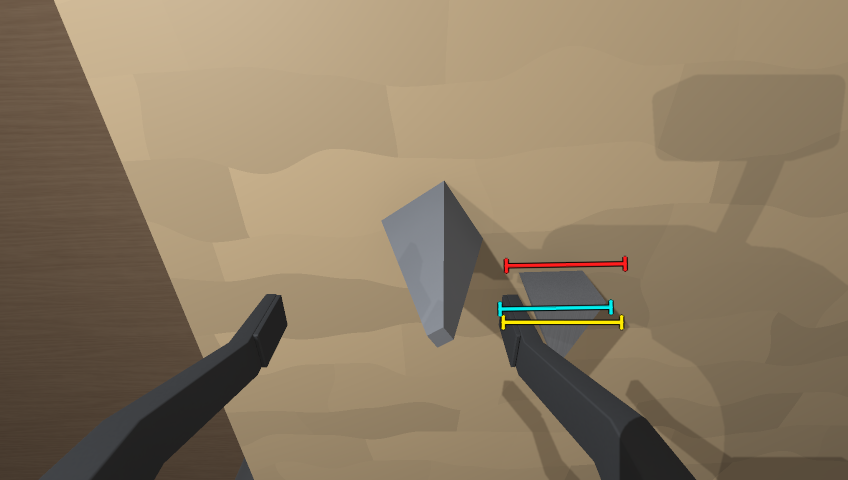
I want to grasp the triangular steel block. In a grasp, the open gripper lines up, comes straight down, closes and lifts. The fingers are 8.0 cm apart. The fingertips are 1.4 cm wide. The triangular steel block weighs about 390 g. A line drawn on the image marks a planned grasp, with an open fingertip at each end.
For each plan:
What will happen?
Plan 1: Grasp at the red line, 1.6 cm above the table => The fingers miss it, and close on air.
